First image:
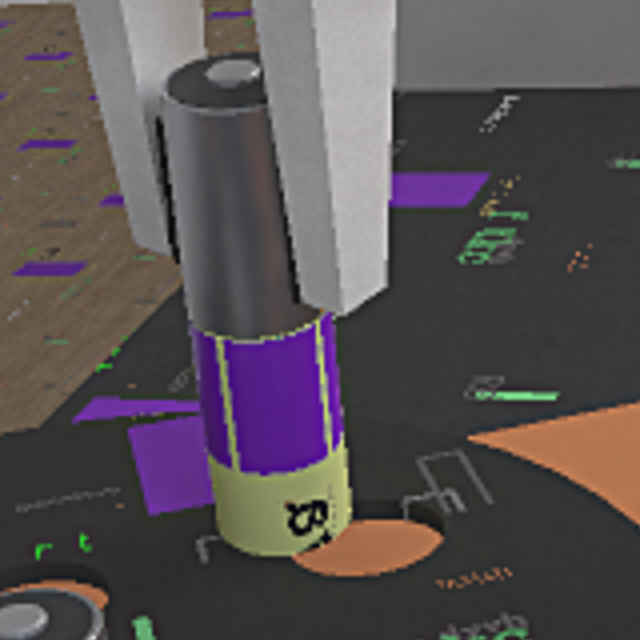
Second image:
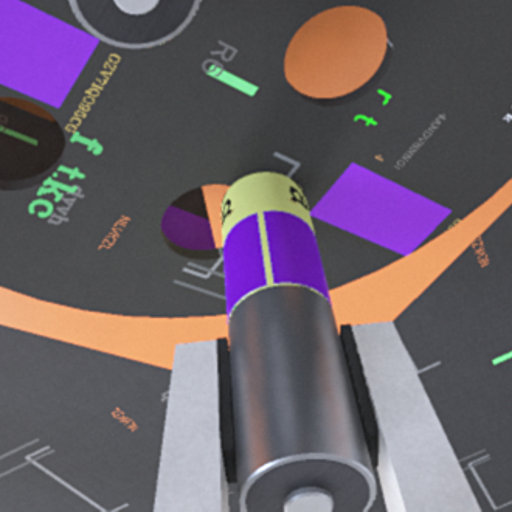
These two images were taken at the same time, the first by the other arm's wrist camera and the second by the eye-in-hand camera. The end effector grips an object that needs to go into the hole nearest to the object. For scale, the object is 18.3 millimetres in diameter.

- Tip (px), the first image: [284, 517]
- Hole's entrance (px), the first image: [366, 536]
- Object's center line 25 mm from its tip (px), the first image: [265, 361]
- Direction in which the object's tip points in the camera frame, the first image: [0.05, 0.88, 0.46]
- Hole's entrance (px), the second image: [209, 223]
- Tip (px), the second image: [263, 207]
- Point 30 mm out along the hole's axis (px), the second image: [235, 334]
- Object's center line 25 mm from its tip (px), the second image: [276, 288]
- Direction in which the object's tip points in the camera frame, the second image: [-0.05, -0.51, 0.86]
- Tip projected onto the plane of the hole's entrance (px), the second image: [262, 203]
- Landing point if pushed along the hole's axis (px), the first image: [285, 527]

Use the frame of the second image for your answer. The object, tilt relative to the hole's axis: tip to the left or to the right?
Right

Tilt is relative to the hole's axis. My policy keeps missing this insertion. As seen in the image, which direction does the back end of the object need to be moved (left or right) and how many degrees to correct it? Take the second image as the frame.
Right, 6 degrees

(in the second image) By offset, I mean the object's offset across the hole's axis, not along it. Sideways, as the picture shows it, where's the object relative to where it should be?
Too far right

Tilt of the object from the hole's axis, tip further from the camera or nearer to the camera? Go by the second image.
Further

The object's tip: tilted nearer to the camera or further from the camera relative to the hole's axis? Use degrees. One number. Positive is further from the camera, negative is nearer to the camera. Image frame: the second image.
6
